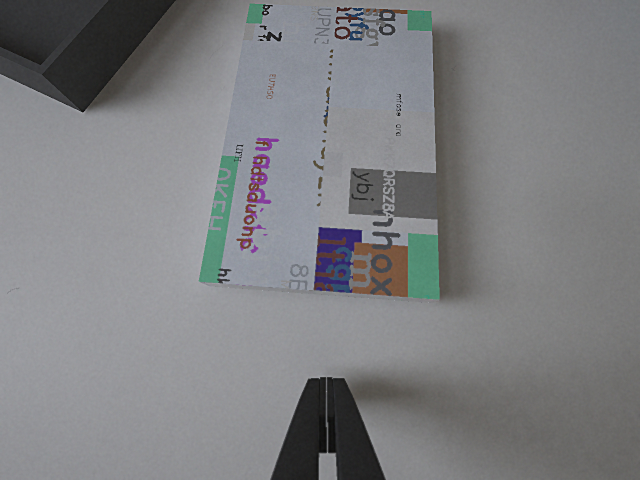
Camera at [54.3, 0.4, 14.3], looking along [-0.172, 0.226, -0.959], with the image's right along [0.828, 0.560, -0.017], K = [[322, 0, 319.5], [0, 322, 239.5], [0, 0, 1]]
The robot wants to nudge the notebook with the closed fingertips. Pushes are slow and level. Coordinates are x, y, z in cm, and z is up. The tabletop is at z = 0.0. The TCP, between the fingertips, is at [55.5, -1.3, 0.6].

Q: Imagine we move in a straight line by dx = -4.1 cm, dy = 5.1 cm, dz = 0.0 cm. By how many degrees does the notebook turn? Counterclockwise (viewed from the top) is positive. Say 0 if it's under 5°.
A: 0

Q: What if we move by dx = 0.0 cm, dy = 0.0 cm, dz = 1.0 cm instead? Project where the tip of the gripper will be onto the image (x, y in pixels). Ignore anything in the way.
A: [326, 396]

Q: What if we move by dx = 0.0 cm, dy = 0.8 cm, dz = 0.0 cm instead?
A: [337, 373]

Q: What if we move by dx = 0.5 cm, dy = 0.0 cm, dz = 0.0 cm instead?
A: [336, 399]

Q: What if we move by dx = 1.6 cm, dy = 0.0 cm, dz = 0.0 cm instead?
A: [360, 417]
